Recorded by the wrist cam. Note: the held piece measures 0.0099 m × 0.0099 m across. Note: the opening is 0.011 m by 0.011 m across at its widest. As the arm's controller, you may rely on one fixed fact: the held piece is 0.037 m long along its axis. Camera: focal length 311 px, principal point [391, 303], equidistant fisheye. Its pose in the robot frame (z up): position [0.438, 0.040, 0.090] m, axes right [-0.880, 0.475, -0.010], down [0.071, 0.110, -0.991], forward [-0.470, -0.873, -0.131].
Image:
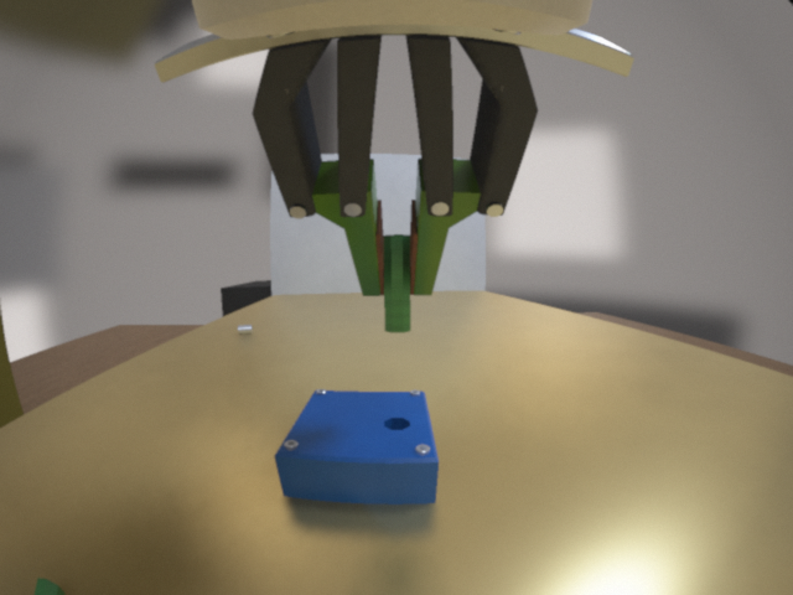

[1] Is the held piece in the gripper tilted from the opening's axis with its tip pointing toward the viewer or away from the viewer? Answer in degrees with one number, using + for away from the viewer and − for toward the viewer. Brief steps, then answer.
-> If it were straight, the held piece would be seen about 78° from end-on
It's seen about 77° from end-on
Its tail end leans 78 - 77 = 1° toward the viewer, so its tip points away from the viewer
Answer: 1
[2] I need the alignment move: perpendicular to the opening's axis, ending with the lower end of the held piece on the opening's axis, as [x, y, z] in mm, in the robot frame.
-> [0.4, -0.2, 0.0]
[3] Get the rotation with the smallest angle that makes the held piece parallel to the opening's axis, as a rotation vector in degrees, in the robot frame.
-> [0, 0, 0]
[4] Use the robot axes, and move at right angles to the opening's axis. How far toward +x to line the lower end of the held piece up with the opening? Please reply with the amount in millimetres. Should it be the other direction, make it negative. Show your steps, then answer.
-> Move to the right ≈ -0.4 mm, along [-0.87, 0.49, 0.00]
Move away from the viewer ≈ 0.0 mm, along [-0.49, -0.87, 0.00]
x: -0.4 × -0.87 + 0.0 × -0.49 = 0.3 mm
Answer: 0.3
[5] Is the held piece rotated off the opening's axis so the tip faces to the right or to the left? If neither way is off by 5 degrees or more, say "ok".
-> ok
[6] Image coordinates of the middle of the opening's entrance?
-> [397, 423]
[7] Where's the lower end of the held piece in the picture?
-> [397, 330]
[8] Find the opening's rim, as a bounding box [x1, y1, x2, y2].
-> [384, 417, 410, 430]
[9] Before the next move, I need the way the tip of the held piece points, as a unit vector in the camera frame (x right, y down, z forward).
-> [0.01, 0.99, 0.13]
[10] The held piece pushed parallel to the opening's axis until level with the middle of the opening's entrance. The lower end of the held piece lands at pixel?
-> [398, 423]
